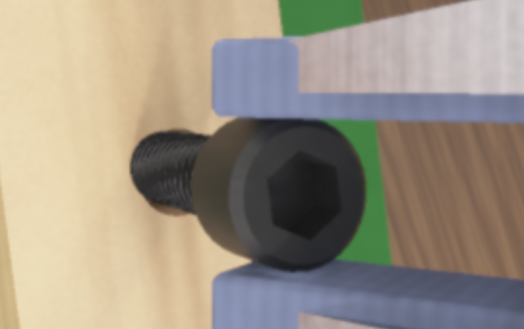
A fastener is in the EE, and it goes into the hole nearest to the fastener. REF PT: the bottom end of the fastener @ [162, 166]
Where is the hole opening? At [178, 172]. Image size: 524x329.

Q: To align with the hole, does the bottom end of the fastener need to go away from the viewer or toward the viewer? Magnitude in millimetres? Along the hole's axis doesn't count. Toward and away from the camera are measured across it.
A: away, 2.0 mm

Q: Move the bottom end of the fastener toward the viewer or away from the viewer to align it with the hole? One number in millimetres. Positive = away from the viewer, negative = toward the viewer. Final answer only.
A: 2.0
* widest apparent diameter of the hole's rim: 88 px
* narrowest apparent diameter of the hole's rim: 80 px
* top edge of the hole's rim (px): [186, 129]
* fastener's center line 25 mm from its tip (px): [281, 190]
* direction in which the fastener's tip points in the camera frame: [-0.30, 0.00, 0.95]
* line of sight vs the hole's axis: 24°

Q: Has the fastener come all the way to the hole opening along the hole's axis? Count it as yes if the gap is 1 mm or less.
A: yes
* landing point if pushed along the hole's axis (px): [161, 166]
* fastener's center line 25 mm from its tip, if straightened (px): [281, 190]
